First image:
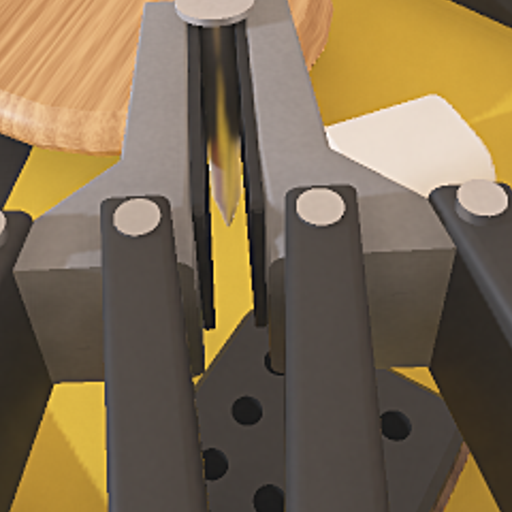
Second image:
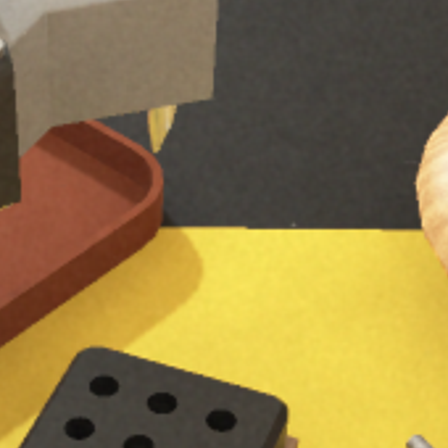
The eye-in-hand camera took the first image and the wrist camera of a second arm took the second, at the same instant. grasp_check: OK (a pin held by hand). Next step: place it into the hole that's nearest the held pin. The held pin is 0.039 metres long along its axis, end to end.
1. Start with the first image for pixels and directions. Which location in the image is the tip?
(228, 225)

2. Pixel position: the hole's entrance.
(247, 410)

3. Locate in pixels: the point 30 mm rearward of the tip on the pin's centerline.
(218, 61)

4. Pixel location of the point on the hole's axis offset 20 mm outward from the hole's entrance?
(244, 360)

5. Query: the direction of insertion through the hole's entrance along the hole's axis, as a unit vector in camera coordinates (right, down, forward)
[0.09, 0.72, 0.69]

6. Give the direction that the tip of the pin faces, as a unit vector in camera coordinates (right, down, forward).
[0.08, 0.81, 0.58]

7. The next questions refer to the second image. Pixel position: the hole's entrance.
(162, 403)

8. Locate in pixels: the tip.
(154, 152)

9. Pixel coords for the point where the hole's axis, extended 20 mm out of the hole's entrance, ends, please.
(164, 334)

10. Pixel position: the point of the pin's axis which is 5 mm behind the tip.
(158, 128)

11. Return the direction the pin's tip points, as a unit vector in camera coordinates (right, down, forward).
[-0.13, 0.68, 0.72]

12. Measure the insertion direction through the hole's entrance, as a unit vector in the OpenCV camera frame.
[0.00, 0.67, 0.75]

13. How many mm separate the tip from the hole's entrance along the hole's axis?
64 mm

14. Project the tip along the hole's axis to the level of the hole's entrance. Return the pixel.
(150, 400)

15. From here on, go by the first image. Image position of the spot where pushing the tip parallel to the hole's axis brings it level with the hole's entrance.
(241, 421)

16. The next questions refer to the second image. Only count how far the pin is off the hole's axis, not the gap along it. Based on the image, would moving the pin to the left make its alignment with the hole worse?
Yes

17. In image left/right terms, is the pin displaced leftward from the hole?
Yes

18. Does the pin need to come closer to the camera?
Yes.

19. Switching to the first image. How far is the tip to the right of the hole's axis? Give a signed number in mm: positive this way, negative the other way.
-1

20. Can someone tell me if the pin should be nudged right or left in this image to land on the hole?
It should be nudged right.
